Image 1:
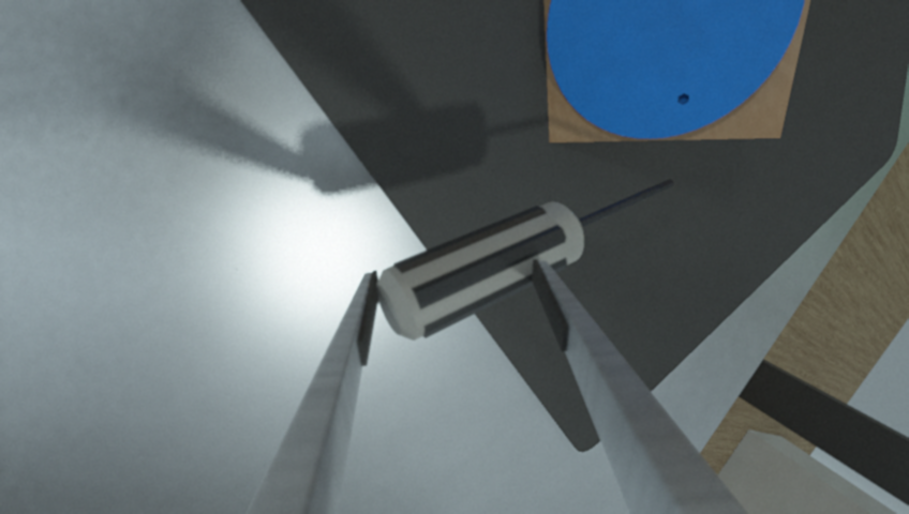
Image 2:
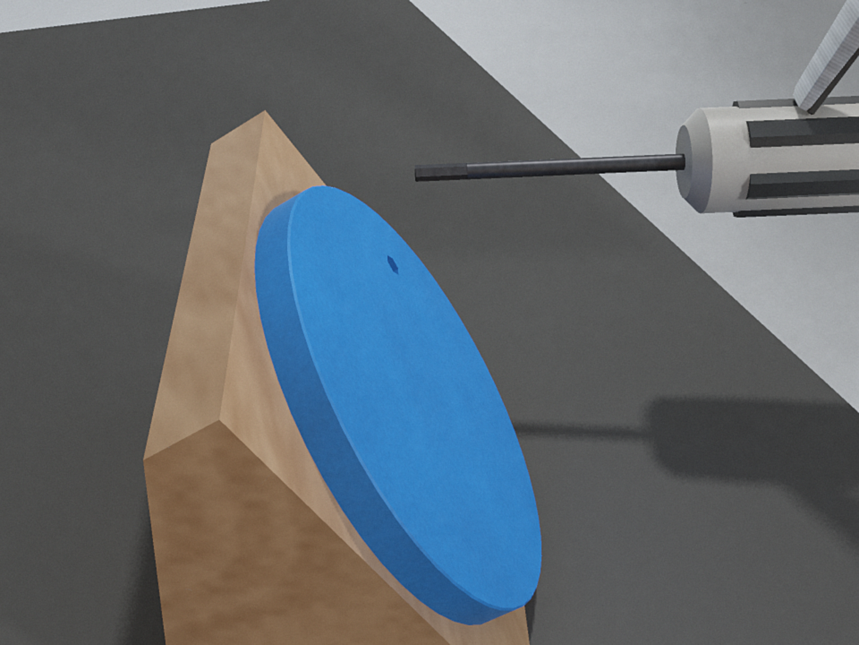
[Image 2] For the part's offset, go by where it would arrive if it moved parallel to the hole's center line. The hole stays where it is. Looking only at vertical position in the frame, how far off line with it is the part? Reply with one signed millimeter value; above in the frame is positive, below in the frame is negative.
+12.5 mm
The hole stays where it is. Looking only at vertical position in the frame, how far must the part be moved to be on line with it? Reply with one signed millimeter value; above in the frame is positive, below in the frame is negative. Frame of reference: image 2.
-12.5 mm
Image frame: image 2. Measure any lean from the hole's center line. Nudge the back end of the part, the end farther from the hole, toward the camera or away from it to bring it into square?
Toward the camera
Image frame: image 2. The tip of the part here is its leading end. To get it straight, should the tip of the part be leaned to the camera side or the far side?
Lean it 15.8° to the far side.
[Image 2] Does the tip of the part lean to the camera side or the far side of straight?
It leans to the camera side, by 15.8°.
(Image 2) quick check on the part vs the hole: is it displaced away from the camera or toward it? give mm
away from the camera, 25.3 mm
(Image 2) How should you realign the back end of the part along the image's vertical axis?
Tilt it up
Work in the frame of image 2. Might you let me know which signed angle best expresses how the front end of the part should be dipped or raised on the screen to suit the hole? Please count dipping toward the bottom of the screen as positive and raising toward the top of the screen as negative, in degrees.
+26.9°
